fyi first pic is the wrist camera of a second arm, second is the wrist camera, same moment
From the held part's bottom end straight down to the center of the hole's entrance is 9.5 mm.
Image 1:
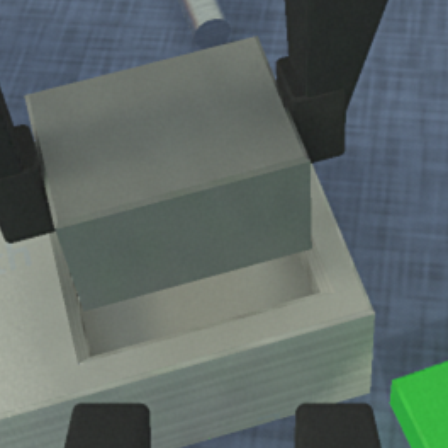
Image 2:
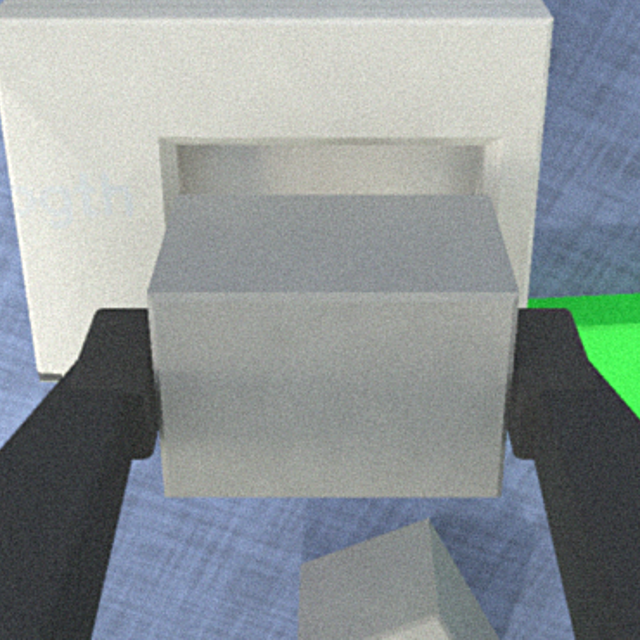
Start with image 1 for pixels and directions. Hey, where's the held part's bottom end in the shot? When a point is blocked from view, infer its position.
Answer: (179, 217)
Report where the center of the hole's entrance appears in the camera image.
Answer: (183, 249)
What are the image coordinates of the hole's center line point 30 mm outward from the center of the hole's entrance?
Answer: (161, 140)
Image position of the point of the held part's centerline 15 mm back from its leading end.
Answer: (168, 162)
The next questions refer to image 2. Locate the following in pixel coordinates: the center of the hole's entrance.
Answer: (330, 250)
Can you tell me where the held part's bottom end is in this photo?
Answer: (333, 287)
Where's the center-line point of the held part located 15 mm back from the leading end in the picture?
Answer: (333, 354)
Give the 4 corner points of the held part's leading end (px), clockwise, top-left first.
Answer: (182, 197), (483, 197), (471, 370), (194, 370)
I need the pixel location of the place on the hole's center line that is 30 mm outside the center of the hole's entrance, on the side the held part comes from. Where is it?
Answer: (329, 382)
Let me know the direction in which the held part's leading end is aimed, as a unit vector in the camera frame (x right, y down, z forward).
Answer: [0.00, -0.43, 0.90]
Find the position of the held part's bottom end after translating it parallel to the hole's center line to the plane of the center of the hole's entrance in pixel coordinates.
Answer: (333, 251)
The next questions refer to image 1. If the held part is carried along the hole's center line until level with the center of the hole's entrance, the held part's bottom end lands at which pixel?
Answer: (185, 249)
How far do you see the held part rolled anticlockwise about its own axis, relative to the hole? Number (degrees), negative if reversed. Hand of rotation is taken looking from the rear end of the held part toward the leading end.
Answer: 0
